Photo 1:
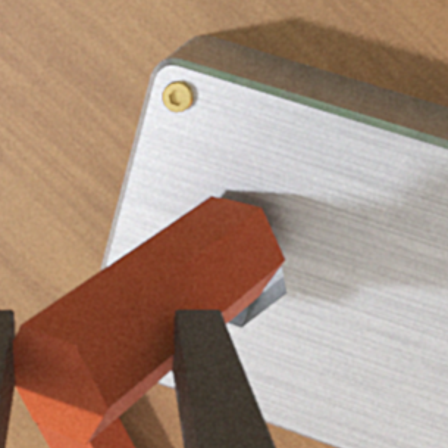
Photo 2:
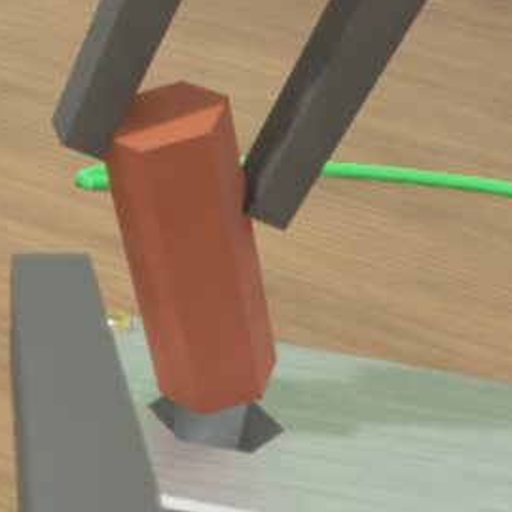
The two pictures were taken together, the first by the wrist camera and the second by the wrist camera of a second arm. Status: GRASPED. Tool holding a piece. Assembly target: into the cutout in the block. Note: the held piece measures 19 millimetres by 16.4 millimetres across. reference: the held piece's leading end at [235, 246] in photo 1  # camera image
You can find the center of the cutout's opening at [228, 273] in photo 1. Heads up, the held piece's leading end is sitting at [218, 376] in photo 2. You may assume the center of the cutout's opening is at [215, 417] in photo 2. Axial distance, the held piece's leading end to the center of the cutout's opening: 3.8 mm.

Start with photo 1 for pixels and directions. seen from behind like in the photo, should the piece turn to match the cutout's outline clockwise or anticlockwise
clockwise

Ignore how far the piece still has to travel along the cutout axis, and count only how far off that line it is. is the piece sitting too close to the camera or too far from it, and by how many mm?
too close to the camera, 7 mm

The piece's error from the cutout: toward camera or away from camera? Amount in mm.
Toward camera, 7 mm.

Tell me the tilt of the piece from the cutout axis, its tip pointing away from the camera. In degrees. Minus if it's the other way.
-15

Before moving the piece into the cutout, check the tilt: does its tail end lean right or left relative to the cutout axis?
left
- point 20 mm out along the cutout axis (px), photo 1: [208, 320]
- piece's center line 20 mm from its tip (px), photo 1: [167, 298]
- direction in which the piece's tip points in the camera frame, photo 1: [0.62, -0.46, 0.64]
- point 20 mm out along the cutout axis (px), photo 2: [241, 299]
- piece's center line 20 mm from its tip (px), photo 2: [196, 272]
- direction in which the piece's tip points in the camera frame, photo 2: [0.25, 0.80, 0.54]
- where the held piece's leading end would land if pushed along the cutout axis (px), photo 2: [213, 397]
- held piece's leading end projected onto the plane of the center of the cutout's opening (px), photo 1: [238, 238]
